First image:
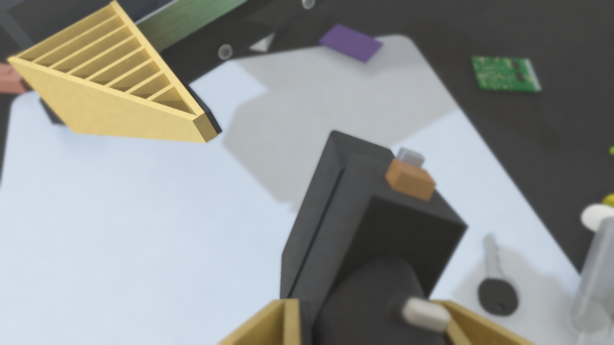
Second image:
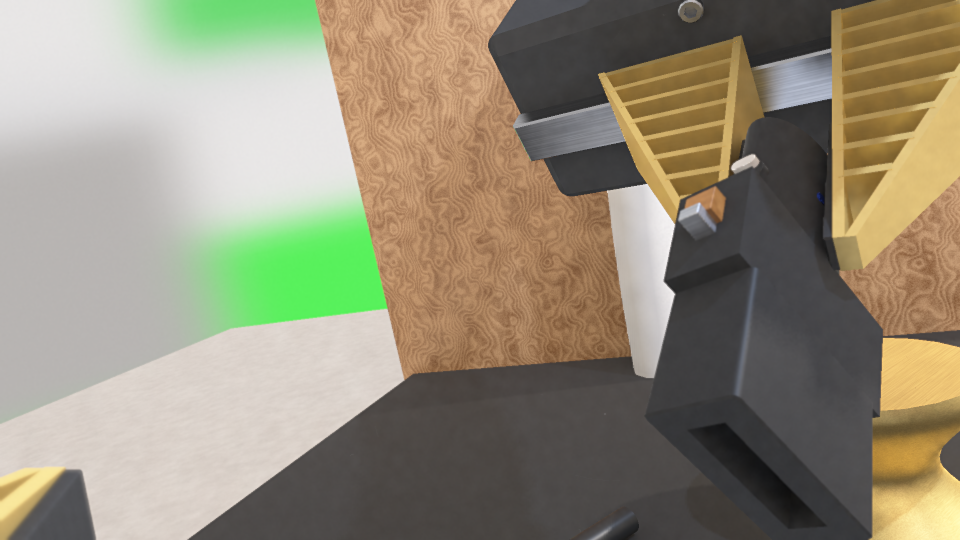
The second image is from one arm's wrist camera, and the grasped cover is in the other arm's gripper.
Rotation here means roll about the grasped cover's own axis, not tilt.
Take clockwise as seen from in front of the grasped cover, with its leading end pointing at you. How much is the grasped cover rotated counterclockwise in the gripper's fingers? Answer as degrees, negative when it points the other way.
19
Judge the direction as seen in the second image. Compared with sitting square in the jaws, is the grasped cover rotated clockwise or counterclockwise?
counterclockwise
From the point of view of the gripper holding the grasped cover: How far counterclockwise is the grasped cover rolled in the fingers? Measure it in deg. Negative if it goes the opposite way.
-19
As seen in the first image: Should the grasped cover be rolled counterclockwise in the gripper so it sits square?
yes
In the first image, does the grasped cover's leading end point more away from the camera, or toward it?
away
